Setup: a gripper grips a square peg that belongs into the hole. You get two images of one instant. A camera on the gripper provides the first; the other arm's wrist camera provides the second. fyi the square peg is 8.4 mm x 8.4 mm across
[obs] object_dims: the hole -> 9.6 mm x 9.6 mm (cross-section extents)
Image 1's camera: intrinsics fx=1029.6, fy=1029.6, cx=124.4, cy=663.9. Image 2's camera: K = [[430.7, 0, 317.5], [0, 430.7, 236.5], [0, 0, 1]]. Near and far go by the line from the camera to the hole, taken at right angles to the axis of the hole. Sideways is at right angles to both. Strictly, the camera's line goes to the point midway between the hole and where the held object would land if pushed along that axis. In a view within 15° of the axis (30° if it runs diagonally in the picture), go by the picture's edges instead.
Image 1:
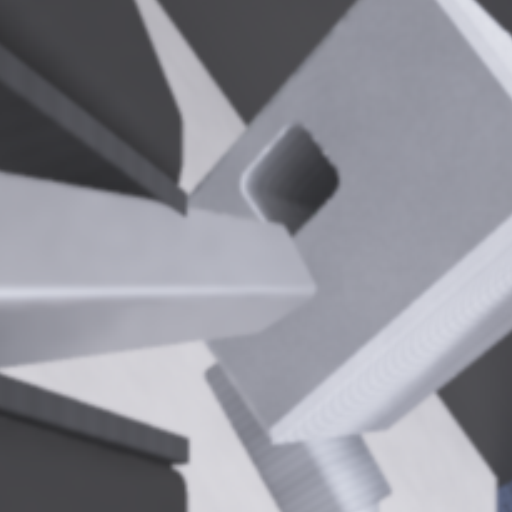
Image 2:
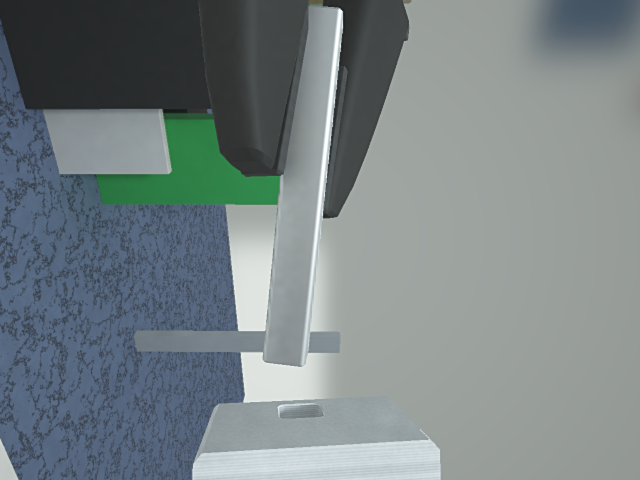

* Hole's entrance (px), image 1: (289, 182)
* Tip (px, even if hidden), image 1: (267, 279)
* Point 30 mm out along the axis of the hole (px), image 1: (147, 134)
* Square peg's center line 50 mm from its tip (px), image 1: (44, 276)
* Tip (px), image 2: (285, 358)
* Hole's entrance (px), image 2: (300, 410)
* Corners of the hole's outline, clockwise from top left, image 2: (278, 404), (319, 403), (324, 416), (280, 418)
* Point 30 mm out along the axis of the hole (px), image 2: (299, 276)
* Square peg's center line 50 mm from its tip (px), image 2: (311, 103)
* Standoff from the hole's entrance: 14.0 mm
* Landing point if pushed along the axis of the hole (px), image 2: (286, 430)
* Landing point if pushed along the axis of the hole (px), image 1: (322, 288)
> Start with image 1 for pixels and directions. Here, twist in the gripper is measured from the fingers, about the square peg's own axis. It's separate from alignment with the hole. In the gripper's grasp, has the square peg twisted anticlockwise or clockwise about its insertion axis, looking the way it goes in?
Anticlockwise
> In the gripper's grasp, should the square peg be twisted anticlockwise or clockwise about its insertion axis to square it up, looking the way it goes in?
Clockwise
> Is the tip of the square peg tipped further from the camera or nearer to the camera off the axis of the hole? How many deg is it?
Further, 11°
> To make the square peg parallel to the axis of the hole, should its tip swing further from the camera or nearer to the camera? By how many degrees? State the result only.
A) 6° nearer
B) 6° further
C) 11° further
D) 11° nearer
D
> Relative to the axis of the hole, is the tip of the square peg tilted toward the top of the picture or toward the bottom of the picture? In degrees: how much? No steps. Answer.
Up, 1°
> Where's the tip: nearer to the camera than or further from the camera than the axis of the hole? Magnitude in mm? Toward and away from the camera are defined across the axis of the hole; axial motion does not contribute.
Nearer, 7.7 mm
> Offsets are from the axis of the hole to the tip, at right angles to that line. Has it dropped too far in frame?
Yes
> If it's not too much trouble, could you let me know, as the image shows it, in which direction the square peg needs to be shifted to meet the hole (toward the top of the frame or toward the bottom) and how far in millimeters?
Toward the top of the frame, 10.0 mm
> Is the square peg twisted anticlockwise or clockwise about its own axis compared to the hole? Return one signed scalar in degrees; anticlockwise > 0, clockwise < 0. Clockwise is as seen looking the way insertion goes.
-10
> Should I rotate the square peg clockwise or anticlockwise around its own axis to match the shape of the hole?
Anticlockwise
